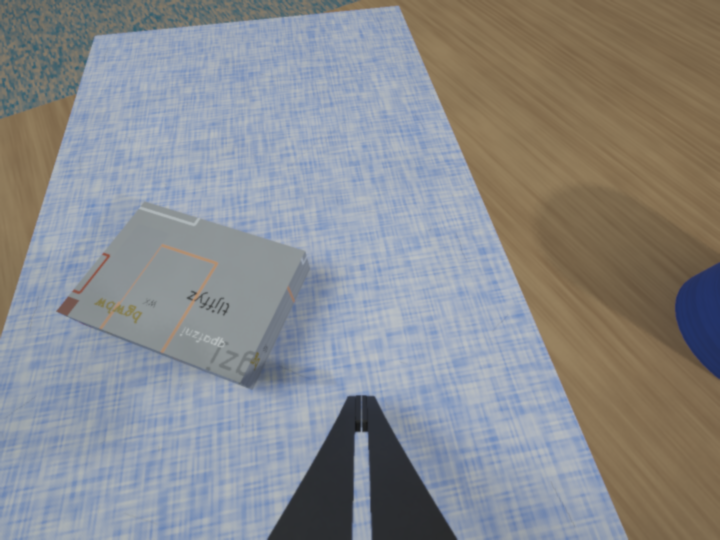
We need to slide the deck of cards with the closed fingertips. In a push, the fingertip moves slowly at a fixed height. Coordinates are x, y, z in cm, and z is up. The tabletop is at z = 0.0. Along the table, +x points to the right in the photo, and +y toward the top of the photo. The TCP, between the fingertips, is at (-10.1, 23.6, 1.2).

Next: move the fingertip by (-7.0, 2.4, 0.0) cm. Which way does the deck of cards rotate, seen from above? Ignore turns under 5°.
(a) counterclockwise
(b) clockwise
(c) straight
b

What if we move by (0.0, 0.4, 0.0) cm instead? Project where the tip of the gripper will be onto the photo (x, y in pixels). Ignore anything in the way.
(361, 389)
